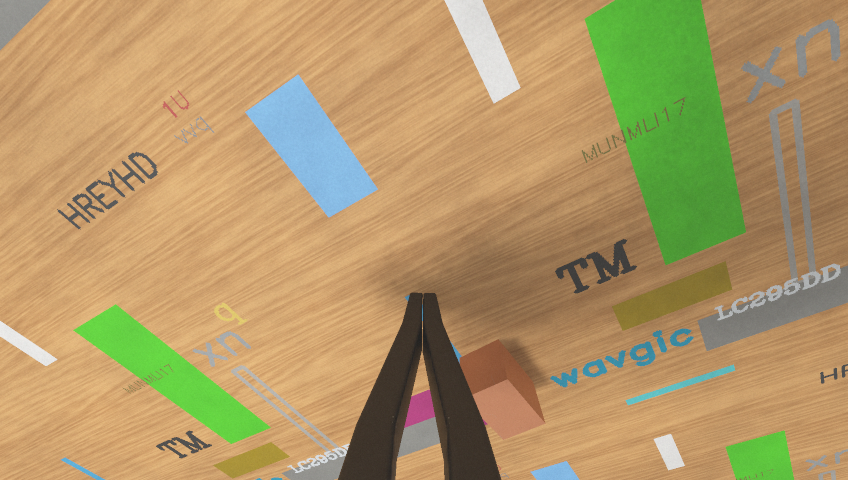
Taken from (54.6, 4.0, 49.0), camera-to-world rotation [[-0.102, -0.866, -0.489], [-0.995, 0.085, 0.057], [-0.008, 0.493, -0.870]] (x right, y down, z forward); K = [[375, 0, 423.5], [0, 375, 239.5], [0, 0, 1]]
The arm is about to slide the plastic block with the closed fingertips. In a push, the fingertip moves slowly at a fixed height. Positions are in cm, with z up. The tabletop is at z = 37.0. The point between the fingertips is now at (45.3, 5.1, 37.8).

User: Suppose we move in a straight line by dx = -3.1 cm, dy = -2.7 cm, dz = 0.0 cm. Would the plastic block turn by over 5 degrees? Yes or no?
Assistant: Yes
